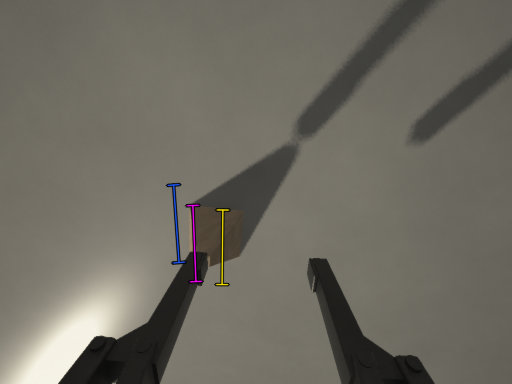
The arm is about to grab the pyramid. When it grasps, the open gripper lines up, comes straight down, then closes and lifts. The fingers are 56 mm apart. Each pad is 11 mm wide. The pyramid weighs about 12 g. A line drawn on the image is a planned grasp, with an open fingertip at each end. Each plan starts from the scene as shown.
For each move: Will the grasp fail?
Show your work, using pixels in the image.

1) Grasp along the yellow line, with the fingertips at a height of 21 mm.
Open fingertips: (222, 284) and (222, 209)
Way in: clear.
The fingers overlap it by 13 mm from their tips.
Width at the pads: 18 mm
Once gripped, the pads press on it about 25° from head-on.
Weight: about 12 g
Center of mass: (212, 239), 6 mm horizontally from the middle of where it's gripped
The pads can hold that.
Answer: No.

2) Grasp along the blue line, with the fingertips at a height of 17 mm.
Open fingertips: (179, 262) and (173, 184)
Way in: clear.
Between the pads: nothing. They close 4 mm to the side of it.
Answer: Yes.
